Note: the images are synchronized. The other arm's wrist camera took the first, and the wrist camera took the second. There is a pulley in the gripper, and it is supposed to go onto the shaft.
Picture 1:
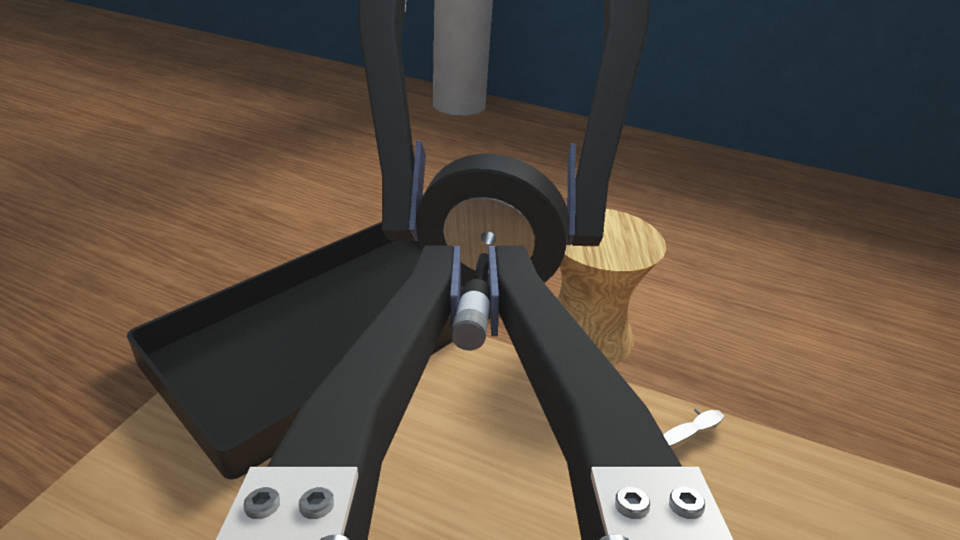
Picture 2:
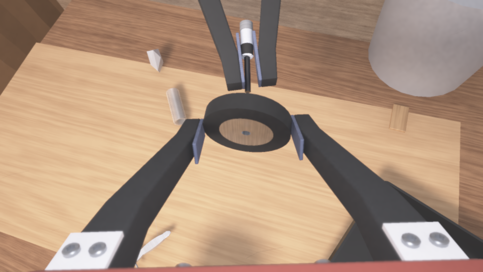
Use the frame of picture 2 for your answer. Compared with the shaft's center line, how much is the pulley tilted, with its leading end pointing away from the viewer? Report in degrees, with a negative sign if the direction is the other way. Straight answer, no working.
15
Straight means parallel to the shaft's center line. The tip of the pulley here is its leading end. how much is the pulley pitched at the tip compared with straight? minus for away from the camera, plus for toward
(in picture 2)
-15°
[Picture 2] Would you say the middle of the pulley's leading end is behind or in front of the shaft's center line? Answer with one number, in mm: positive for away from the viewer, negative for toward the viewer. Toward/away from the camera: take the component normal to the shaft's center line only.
-0.3
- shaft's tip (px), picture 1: (484, 258)
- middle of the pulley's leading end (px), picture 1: (488, 238)
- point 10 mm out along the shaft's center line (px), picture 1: (486, 246)
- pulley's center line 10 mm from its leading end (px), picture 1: (494, 222)
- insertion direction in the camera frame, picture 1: [-0.10, 0.41, -0.91]
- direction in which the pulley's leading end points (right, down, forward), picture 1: [-0.24, 0.62, -0.75]
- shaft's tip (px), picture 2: (247, 91)
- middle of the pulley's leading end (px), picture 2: (248, 117)
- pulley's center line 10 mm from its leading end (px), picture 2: (246, 131)
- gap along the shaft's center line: 17.5 mm
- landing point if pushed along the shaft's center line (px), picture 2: (247, 91)
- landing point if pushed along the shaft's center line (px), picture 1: (484, 257)
